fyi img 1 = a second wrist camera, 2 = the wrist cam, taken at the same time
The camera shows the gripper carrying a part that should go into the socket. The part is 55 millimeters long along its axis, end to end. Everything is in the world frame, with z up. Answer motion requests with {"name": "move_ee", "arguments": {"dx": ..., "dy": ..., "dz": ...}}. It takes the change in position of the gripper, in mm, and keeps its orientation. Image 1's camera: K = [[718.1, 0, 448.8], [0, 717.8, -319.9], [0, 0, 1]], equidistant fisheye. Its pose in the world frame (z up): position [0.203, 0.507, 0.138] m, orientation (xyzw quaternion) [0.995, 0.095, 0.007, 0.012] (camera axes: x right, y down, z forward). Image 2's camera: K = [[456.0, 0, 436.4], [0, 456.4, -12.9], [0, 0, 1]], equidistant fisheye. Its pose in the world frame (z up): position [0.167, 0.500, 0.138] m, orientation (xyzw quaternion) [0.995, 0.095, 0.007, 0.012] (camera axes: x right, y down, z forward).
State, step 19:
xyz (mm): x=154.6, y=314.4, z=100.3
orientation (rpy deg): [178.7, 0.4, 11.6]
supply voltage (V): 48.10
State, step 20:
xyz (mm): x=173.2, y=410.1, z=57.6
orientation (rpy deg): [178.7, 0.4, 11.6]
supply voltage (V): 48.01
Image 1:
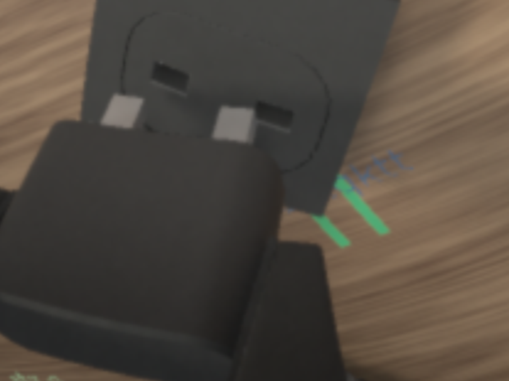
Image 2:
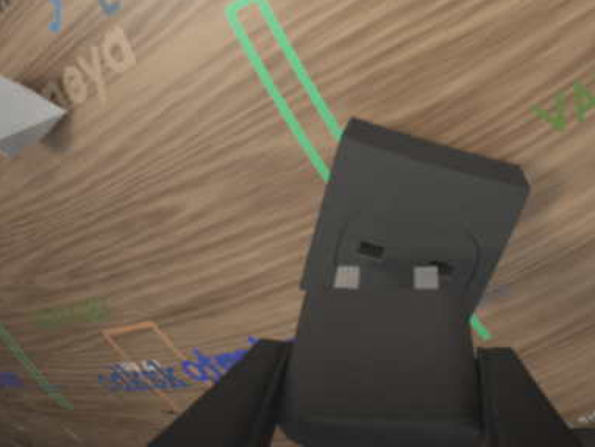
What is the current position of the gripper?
x=173.2, y=410.1, z=57.6
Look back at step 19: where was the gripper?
x=154.6, y=314.4, z=100.3
